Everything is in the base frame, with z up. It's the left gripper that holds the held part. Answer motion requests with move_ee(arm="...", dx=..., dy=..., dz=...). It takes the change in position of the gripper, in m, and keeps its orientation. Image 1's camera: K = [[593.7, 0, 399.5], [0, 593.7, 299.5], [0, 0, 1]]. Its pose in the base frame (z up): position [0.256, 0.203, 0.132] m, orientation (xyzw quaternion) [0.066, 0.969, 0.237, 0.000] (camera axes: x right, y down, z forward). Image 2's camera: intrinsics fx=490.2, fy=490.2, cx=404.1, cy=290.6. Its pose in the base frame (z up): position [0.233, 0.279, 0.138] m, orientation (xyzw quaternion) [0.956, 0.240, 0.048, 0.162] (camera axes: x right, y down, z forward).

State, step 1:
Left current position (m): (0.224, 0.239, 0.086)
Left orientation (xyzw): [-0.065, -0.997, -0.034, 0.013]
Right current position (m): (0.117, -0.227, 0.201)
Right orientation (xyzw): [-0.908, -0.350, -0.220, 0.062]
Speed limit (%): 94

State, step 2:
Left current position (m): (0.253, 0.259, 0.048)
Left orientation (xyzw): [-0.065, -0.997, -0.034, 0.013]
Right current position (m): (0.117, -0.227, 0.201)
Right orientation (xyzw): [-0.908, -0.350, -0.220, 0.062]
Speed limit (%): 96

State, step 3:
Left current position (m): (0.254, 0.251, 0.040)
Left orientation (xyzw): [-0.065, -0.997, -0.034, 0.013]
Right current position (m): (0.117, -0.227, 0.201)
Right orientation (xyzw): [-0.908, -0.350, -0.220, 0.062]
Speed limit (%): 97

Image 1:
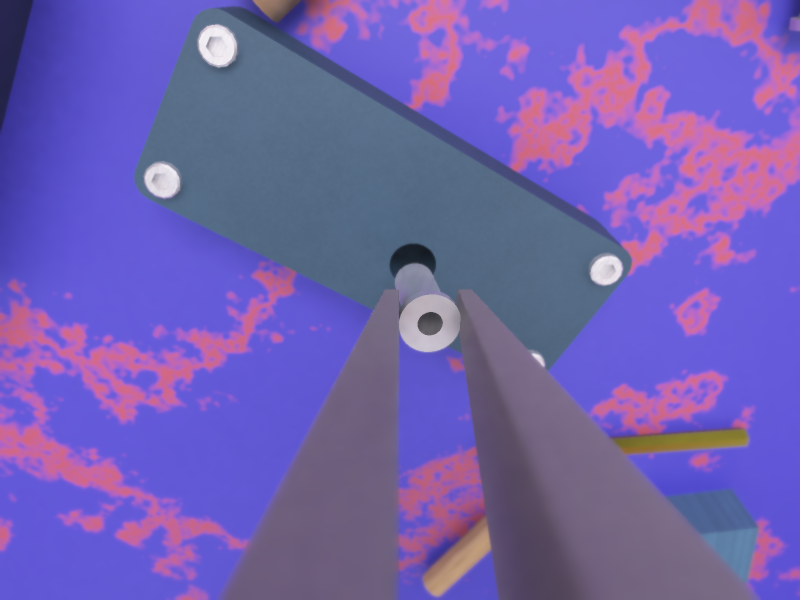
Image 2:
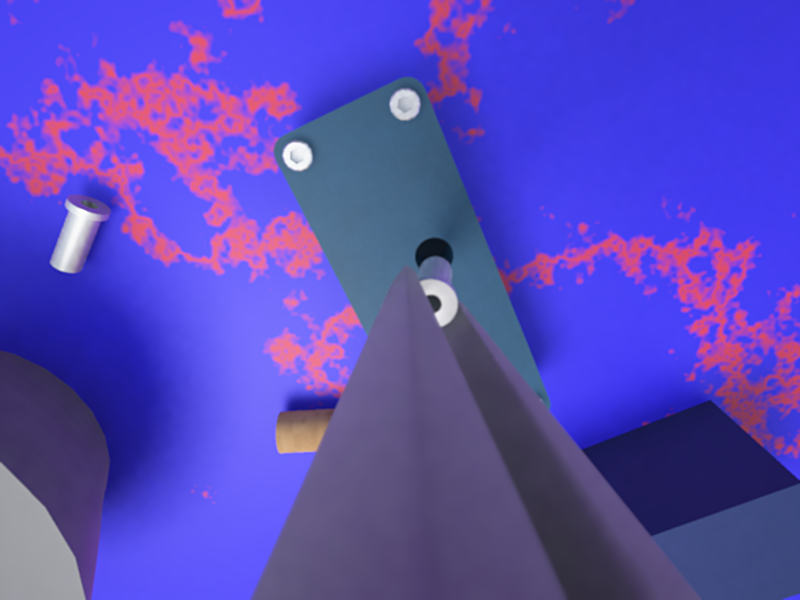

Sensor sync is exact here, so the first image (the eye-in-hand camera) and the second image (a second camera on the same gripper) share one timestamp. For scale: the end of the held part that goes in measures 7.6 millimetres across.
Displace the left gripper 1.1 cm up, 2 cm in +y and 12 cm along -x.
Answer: move_ee(arm="left", dx=-0.120, dy=0.020, dz=0.011)
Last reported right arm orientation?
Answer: [-0.908, -0.350, -0.220, 0.062]
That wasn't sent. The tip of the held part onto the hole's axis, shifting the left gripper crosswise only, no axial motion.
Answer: move_ee(arm="left", dx=0.000, dy=0.001, dz=0.000)
